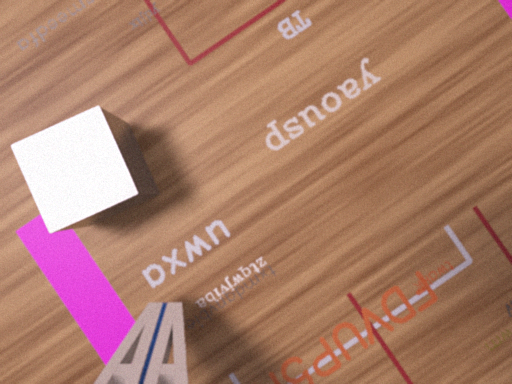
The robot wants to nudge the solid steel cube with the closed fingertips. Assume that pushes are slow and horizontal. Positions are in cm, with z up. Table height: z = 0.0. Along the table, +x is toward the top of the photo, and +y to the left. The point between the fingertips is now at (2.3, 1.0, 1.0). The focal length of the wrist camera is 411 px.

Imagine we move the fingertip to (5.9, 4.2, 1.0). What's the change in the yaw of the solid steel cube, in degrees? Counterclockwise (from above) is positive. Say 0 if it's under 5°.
-43

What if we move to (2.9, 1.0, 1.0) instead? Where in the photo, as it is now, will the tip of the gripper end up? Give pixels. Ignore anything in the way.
(166, 287)
